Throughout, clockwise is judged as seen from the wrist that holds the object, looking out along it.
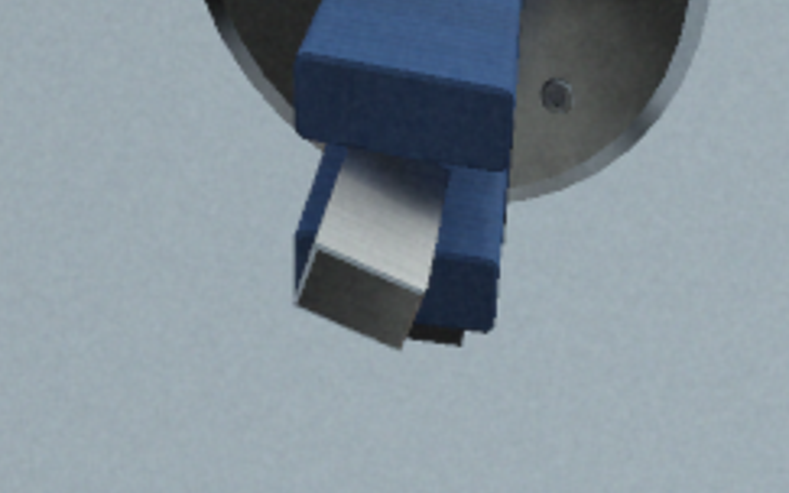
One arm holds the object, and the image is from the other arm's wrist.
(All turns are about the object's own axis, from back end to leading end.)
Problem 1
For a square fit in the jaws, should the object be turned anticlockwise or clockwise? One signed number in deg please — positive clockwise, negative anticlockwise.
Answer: +17
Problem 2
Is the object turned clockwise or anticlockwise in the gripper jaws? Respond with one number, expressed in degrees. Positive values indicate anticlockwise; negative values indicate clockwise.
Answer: +17
